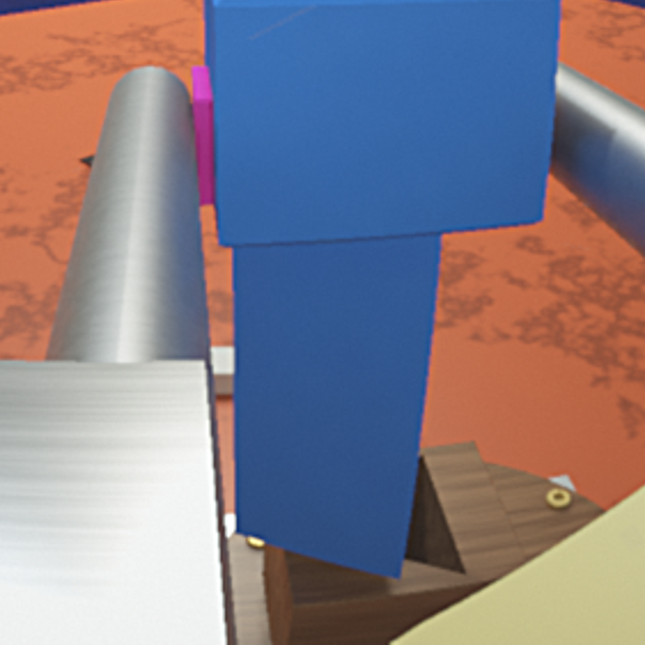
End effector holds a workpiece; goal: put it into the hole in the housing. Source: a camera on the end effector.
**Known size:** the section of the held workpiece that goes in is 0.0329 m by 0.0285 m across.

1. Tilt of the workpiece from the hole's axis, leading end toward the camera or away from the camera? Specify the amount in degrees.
Toward, 4°
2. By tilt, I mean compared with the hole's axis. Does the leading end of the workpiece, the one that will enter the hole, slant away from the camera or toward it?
toward
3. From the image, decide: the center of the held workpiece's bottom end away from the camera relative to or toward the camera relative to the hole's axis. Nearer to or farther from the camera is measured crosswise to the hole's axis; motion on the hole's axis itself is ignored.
Toward
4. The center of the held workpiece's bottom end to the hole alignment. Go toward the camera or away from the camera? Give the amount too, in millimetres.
Away, 8.9 mm
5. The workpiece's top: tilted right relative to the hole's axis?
No
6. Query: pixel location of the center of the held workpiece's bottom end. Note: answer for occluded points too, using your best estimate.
[333, 526]
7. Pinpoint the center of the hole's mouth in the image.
[394, 517]
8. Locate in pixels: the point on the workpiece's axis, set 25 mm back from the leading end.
[340, 431]
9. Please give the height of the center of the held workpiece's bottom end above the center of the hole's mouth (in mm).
5.1 mm
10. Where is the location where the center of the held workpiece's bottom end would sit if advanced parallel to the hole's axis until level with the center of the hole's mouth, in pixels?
[331, 541]
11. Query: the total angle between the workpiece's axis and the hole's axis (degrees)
5°
